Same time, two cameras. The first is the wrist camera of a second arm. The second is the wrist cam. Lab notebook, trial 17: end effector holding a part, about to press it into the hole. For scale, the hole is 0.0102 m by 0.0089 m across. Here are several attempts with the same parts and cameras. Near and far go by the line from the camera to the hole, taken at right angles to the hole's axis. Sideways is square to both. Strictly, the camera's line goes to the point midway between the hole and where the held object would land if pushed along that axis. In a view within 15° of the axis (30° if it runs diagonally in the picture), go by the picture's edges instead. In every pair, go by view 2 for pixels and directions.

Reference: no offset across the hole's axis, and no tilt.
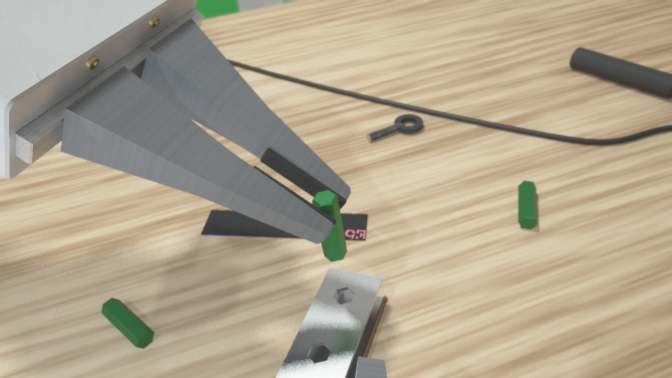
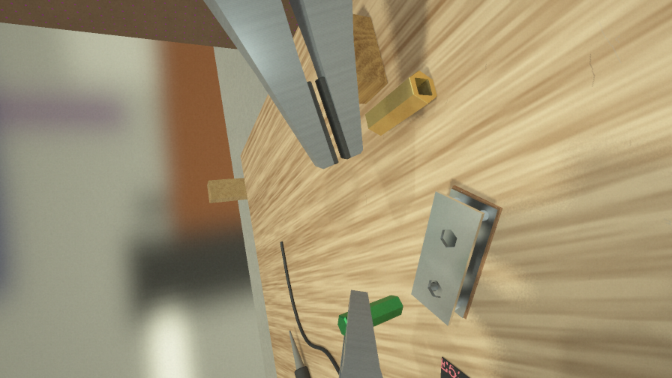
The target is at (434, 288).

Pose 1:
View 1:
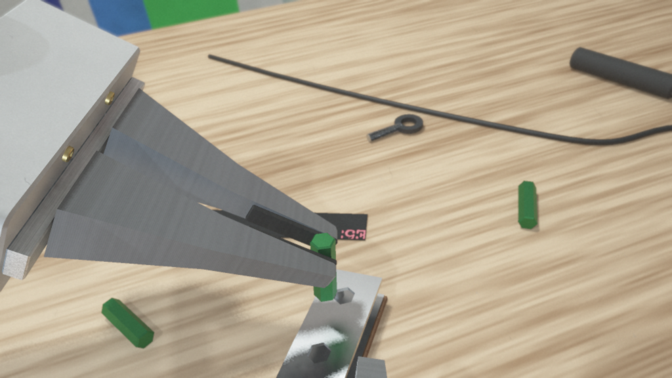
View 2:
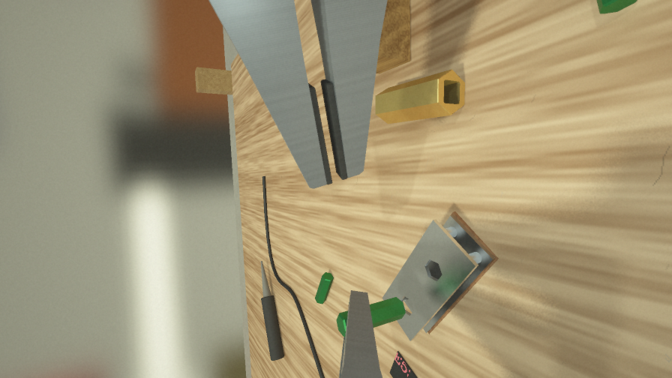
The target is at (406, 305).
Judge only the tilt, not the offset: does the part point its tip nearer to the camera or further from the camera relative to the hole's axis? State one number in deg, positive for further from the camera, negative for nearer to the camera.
-5
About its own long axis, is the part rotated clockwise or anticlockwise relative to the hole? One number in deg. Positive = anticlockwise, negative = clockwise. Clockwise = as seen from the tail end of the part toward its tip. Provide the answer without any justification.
0
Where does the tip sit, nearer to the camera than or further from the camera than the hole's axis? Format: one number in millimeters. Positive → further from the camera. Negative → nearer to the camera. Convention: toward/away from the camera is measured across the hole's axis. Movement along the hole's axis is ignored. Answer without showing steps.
-10.8
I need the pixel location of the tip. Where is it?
(399, 307)
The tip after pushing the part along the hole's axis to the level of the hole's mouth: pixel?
(418, 299)
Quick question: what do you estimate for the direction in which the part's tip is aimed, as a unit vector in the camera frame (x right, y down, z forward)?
[0.90, -0.09, 0.43]

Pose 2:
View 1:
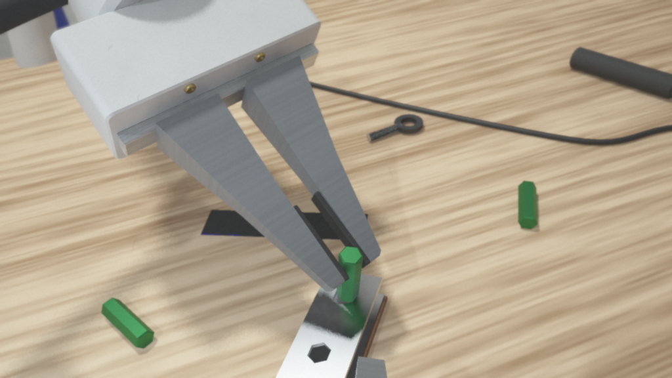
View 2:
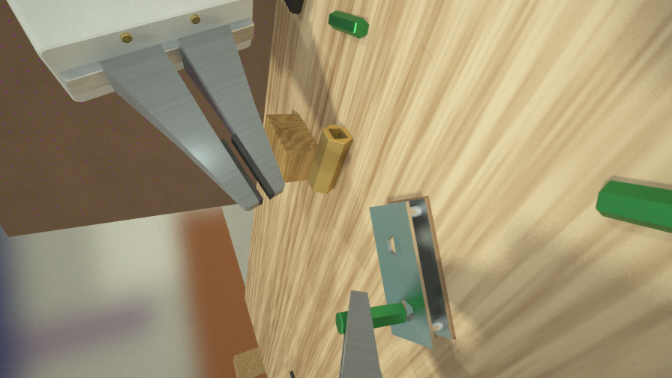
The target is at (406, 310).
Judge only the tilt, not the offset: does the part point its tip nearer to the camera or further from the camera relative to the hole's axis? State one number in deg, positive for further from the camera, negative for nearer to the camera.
-9
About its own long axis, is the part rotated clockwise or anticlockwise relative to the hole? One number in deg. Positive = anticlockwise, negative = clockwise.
-17
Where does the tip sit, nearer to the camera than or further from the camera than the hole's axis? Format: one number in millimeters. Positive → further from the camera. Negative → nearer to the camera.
1.7
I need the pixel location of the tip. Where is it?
(402, 312)
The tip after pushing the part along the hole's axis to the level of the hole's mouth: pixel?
(404, 311)
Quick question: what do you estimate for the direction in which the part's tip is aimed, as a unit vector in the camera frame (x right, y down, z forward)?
[0.94, -0.03, 0.33]

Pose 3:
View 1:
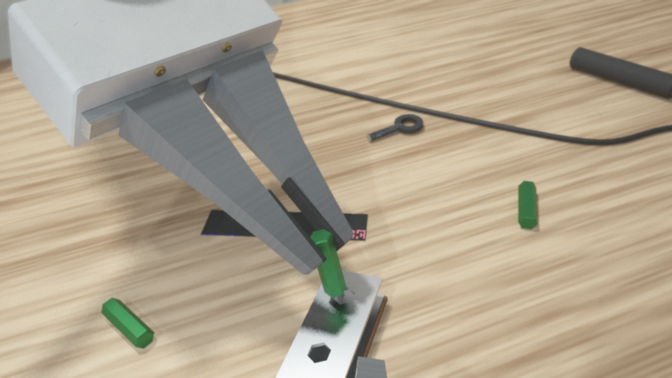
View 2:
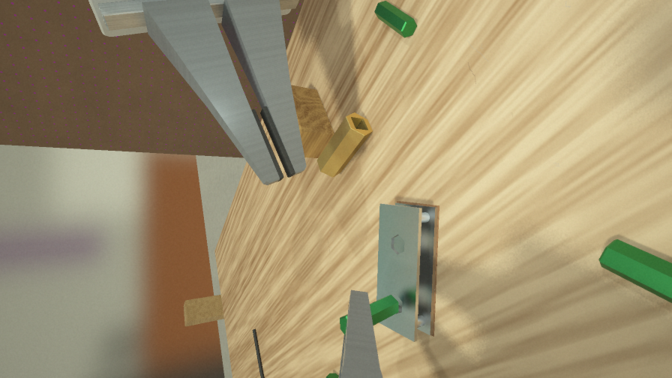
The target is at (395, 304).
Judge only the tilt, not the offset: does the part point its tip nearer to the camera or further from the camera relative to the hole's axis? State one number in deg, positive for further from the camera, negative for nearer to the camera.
3
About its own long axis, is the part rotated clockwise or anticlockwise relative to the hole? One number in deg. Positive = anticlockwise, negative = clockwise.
0
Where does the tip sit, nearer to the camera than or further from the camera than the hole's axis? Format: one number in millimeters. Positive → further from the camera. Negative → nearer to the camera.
-3.1
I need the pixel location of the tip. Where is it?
(392, 304)
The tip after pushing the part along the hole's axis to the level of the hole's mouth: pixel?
(399, 301)
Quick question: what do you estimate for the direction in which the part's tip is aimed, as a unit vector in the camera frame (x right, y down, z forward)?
[0.74, -0.08, 0.67]

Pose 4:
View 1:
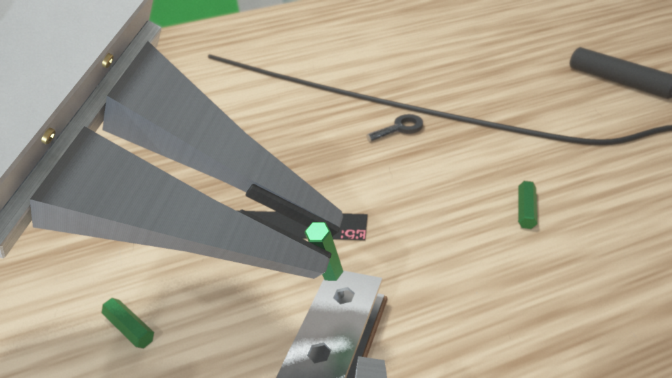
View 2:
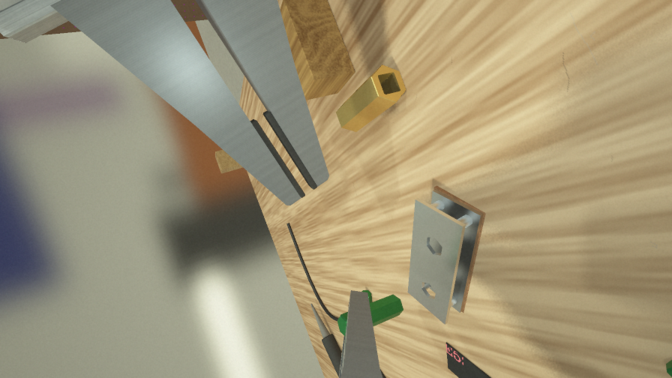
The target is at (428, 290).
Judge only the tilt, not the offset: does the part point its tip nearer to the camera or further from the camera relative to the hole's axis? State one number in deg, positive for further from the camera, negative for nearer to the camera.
10
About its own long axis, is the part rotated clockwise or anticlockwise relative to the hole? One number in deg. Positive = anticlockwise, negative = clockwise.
-18
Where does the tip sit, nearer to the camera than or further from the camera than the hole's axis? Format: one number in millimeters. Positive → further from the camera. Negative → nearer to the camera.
-5.3
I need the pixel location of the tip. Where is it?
(397, 304)
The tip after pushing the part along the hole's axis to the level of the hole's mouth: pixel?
(429, 282)
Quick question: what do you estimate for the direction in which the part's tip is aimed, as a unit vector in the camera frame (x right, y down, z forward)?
[0.84, -0.12, 0.53]
